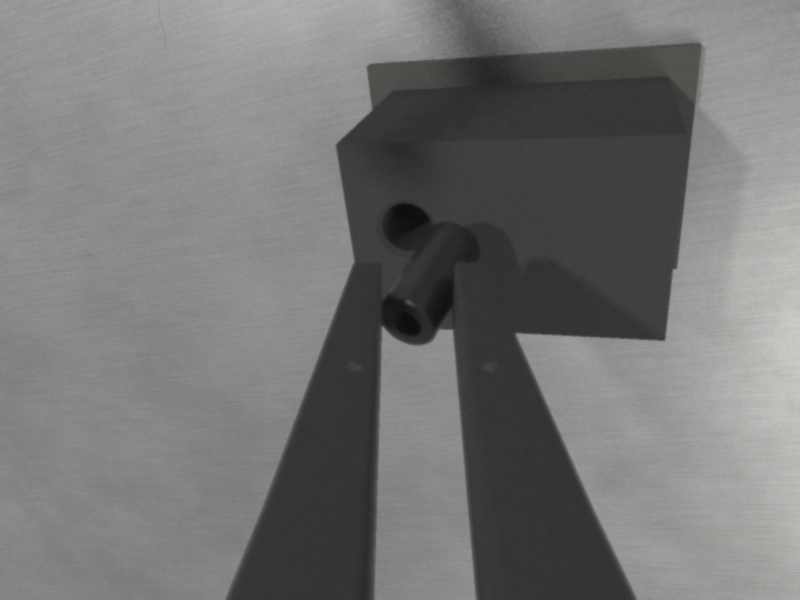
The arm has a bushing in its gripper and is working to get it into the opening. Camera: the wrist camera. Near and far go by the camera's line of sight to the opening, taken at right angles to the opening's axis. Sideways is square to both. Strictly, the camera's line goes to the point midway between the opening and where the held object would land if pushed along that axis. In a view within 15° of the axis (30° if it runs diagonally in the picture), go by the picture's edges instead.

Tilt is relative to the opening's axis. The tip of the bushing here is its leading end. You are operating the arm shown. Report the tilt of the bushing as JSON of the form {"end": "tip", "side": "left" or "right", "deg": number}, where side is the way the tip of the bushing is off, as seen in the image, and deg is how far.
{"end": "tip", "side": "right", "deg": 4.0}

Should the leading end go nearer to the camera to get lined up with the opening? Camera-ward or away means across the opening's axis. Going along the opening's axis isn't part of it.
No

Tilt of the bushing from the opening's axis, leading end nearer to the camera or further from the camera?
Nearer

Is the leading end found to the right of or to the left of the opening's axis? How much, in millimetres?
Right, 10.0 mm

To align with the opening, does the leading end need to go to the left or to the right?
Left

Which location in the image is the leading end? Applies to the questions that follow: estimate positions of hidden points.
(453, 244)

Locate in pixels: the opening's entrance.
(405, 229)

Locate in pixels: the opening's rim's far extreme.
(396, 250)

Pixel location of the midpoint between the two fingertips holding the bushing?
(417, 290)

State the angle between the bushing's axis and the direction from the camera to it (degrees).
44.2°

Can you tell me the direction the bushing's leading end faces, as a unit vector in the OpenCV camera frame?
[0.41, -0.65, 0.63]

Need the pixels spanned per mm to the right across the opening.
4.7

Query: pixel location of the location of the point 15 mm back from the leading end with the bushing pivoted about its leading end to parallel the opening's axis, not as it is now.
(437, 282)

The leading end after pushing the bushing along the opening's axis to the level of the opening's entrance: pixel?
(462, 222)

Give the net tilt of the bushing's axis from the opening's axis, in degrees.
16.3°
